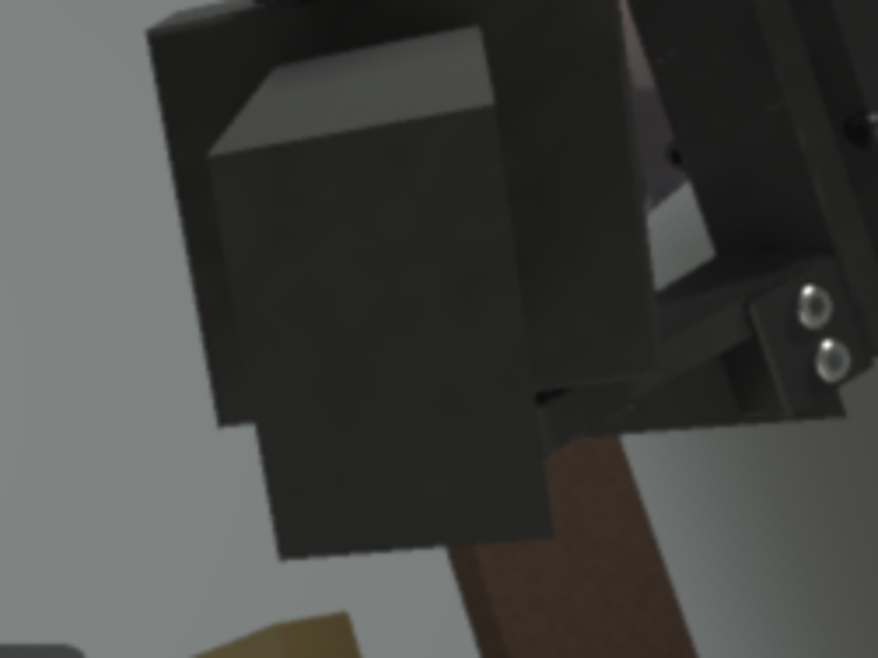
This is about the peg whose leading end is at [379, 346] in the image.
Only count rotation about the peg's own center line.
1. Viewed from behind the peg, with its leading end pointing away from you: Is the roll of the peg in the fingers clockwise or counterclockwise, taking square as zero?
counterclockwise
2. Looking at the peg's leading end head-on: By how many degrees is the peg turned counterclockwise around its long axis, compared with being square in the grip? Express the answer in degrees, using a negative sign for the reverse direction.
-11
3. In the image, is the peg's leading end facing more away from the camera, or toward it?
toward
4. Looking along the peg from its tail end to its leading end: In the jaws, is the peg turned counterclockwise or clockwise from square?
counterclockwise
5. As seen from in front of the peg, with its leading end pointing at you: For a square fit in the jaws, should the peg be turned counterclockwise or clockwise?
counterclockwise
